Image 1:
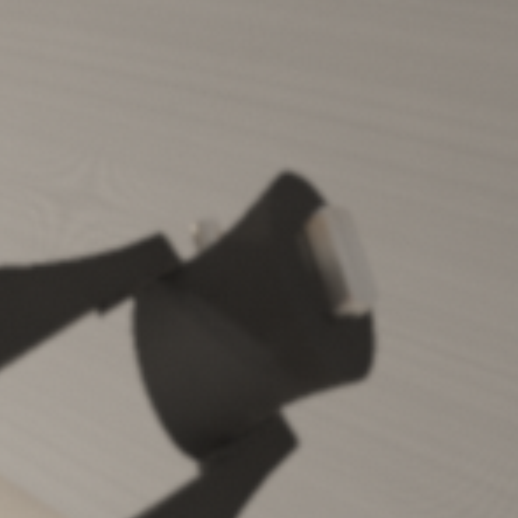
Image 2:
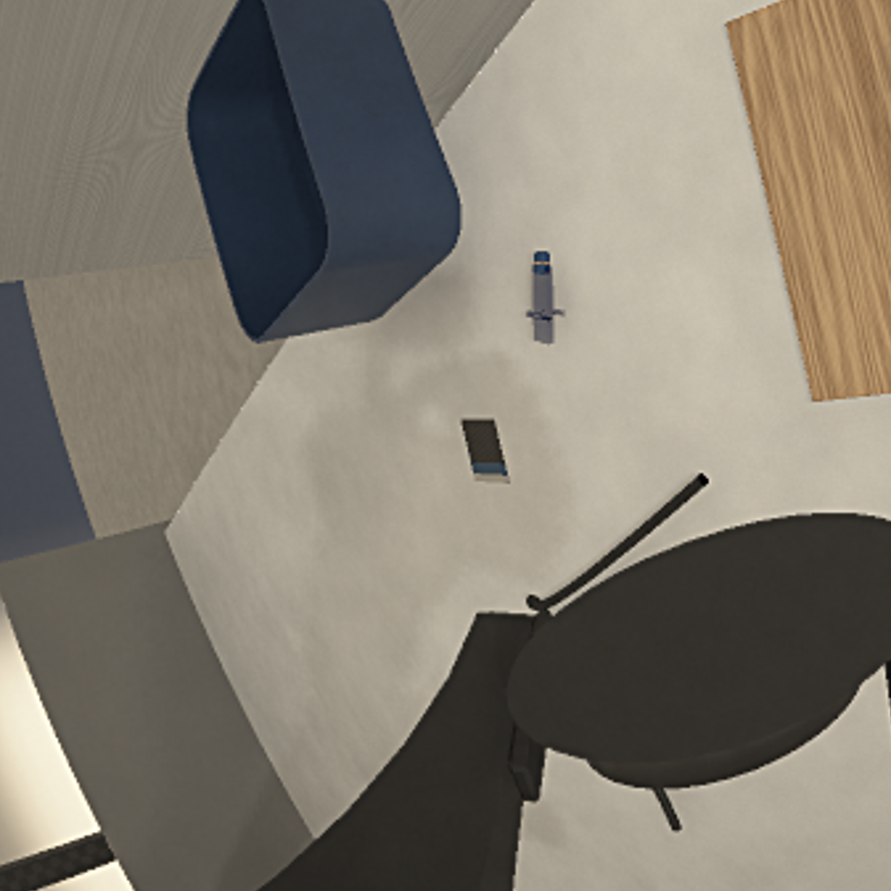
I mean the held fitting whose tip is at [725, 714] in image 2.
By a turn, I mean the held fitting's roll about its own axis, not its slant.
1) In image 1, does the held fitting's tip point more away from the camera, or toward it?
toward
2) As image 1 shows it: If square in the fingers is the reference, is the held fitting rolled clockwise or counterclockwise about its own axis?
clockwise
